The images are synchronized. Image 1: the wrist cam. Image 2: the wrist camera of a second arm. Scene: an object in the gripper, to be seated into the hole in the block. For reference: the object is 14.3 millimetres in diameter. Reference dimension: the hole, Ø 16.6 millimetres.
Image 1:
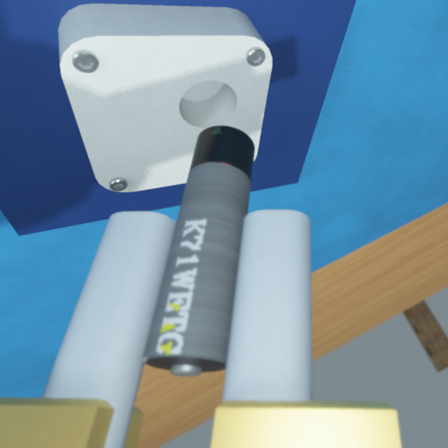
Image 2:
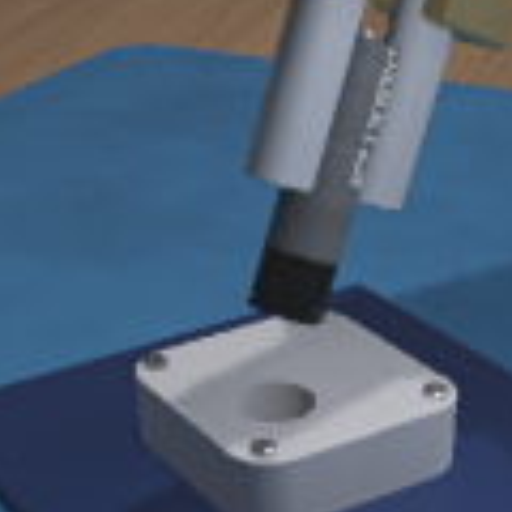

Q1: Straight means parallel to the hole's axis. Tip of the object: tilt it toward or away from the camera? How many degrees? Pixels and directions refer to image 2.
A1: Away, 17°
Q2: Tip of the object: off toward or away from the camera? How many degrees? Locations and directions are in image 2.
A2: Toward, 17°
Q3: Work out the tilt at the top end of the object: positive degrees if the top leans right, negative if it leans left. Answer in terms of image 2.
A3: +17°
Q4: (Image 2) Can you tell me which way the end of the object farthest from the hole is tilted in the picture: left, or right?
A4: Right
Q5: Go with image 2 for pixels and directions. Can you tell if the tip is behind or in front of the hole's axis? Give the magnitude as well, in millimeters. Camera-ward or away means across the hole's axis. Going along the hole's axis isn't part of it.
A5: in front, 2.1 mm
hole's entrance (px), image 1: [209, 105]
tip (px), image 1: [226, 145]
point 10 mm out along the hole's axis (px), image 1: [218, 128]
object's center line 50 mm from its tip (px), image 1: [186, 366]
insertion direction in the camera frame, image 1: [-0.39, -0.75, 0.53]
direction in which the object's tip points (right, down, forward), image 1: [0.01, -0.81, 0.58]
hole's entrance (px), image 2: [274, 401]
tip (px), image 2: [283, 314]
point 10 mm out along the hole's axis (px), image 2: [273, 355]
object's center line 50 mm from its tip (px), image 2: [363, 38]
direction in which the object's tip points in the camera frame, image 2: [-0.26, 0.91, 0.31]
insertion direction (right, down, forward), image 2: [0.04, 0.82, 0.58]
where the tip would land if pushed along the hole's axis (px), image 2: [285, 406]
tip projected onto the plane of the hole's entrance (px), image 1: [206, 97]
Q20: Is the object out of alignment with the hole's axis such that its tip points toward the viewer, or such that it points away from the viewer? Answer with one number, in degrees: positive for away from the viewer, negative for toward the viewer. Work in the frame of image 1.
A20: 3
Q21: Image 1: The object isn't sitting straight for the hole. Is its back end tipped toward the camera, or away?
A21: Toward
